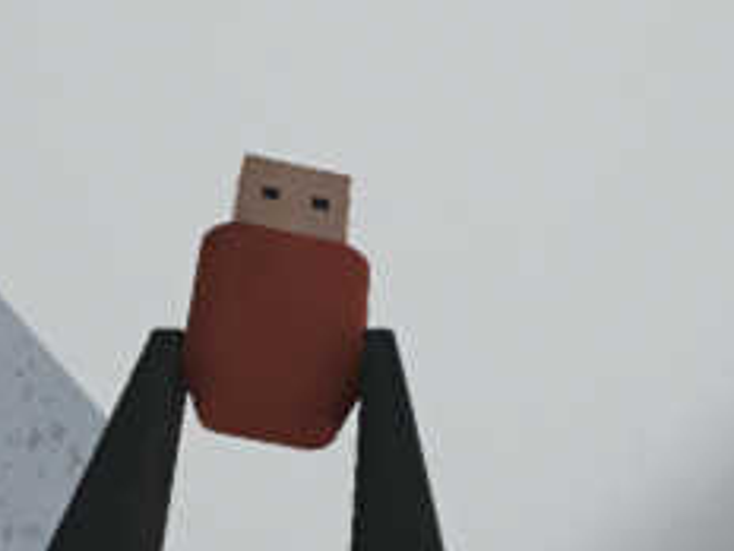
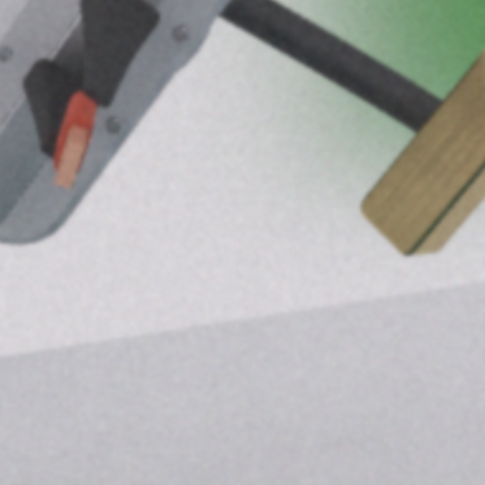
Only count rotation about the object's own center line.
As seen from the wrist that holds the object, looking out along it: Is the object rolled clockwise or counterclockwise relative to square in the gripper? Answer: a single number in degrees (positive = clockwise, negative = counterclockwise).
16

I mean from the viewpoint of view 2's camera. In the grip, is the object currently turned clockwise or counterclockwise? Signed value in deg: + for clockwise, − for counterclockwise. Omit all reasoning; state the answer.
-16
